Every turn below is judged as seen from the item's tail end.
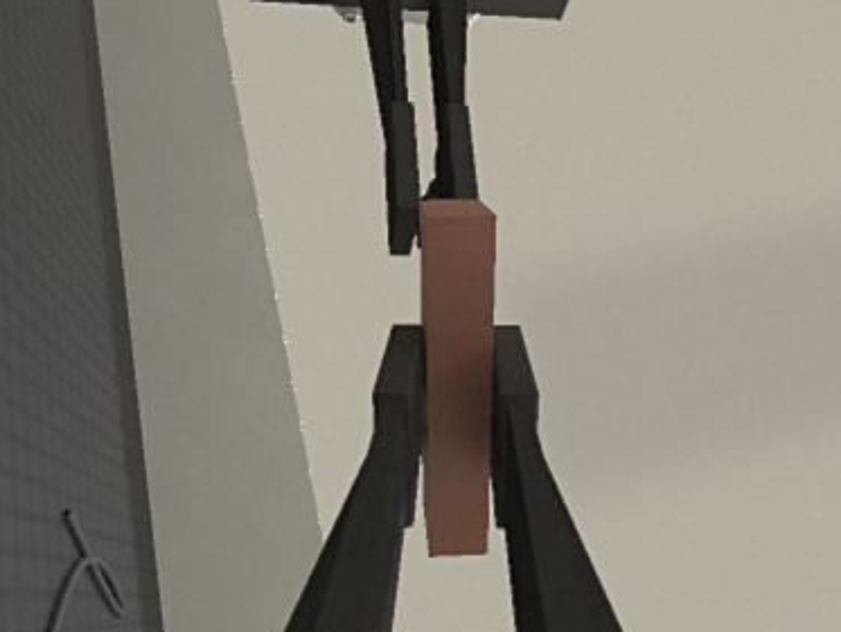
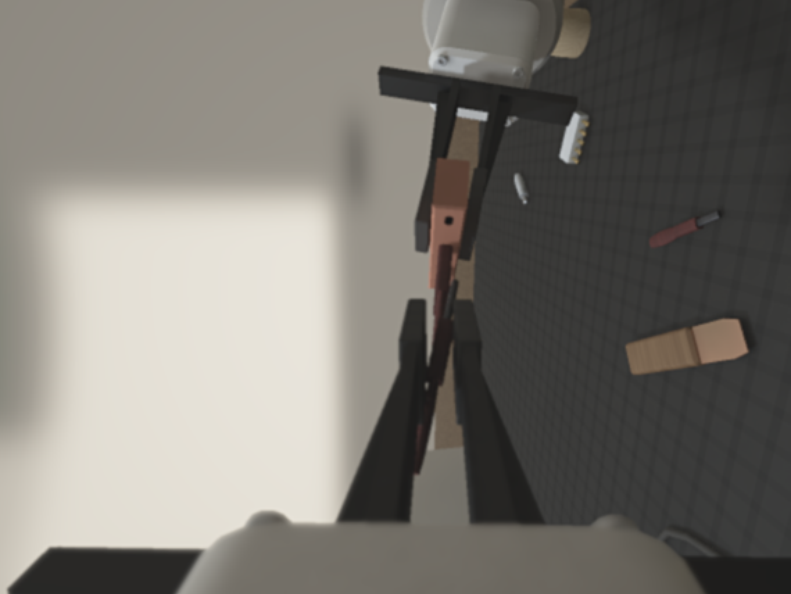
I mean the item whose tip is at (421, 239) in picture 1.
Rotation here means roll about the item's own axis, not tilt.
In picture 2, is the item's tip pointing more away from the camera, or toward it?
away
